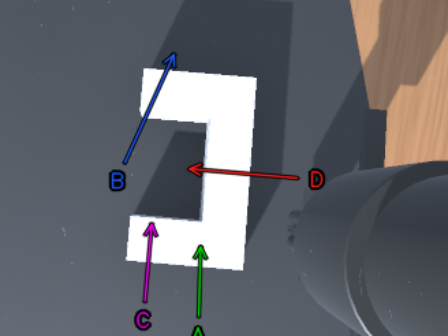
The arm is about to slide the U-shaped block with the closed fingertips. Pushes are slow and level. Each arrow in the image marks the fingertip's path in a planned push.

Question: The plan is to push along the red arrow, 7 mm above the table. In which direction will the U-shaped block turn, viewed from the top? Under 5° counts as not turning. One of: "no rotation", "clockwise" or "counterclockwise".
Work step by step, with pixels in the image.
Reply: The push goes from (297, 178) to (189, 168).
In the image, it goes mostly left.
The center of mass is at (202, 169).
The push's line passes through the center of mass.
Pushing left, through the center of mass, slides it with almost no turn.
Answer: no rotation
